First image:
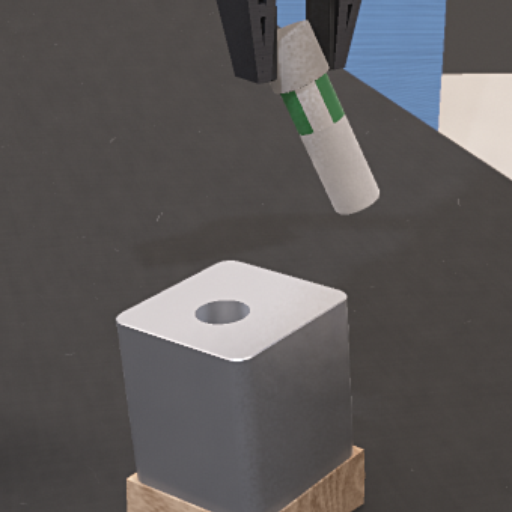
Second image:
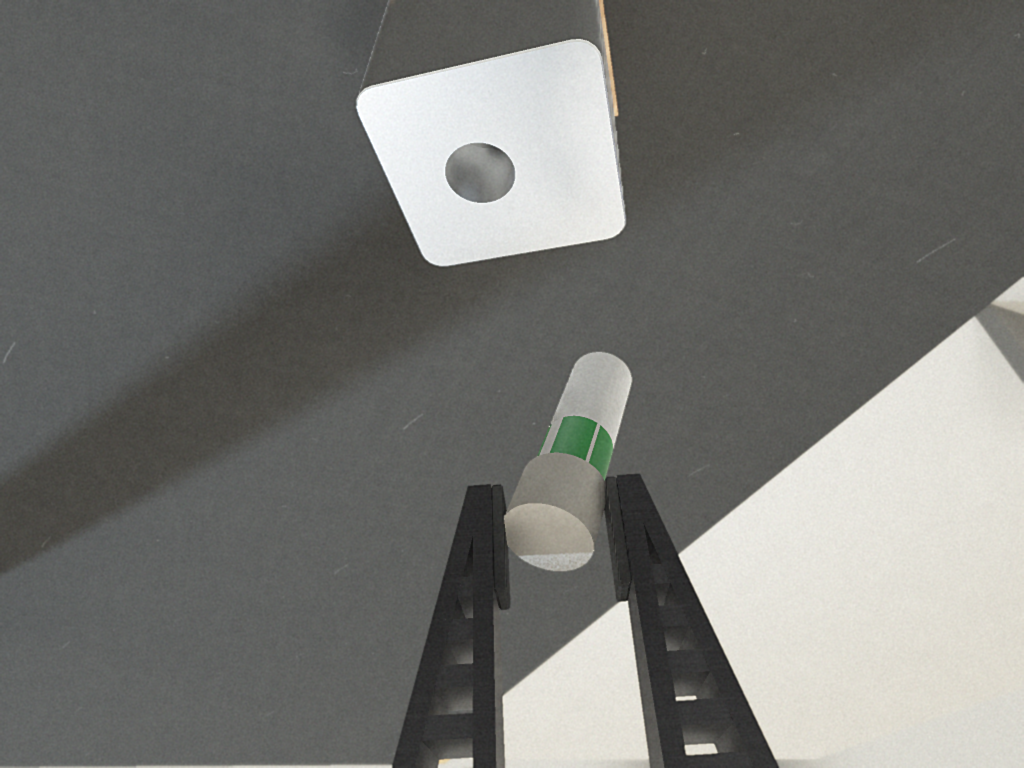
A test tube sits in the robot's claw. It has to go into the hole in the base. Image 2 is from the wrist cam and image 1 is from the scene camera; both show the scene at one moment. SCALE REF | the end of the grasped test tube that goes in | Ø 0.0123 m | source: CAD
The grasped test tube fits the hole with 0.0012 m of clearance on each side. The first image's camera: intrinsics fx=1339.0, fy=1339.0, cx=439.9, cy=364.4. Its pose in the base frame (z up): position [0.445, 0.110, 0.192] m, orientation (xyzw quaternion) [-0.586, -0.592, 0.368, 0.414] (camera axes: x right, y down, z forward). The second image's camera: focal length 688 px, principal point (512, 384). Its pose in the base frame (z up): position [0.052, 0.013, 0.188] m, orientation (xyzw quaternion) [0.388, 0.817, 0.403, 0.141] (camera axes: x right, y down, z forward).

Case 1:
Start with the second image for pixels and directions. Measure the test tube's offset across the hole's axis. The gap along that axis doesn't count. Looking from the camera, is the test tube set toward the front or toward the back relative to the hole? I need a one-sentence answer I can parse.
It is set toward the back.
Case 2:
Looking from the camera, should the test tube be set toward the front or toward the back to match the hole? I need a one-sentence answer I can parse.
It should be set toward the front.
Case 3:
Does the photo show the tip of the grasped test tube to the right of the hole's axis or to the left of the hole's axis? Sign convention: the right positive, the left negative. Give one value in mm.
25.6
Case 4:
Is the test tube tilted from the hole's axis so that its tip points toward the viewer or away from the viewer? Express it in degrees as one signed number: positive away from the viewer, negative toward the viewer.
16.6
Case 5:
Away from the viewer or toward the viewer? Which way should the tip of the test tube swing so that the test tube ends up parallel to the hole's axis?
Toward
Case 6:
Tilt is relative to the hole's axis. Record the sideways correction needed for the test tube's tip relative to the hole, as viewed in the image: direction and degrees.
Left, 14.6°
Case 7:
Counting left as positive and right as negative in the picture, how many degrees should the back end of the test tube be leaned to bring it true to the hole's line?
-14.6°
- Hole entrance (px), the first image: (222, 312)
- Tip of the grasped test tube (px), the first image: (358, 203)
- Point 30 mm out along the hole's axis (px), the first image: (212, 206)
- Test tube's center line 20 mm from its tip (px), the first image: (326, 133)
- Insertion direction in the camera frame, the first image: [0.01, 0.88, 0.48]
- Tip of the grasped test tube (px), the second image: (602, 374)
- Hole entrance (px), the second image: (480, 174)
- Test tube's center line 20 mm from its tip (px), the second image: (582, 434)
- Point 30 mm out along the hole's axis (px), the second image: (470, 274)
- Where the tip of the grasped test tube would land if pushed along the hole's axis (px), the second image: (596, 272)
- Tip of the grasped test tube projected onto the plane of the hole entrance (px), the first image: (362, 313)
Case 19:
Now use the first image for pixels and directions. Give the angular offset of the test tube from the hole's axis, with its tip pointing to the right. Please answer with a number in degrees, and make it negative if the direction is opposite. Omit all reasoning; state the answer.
21.6
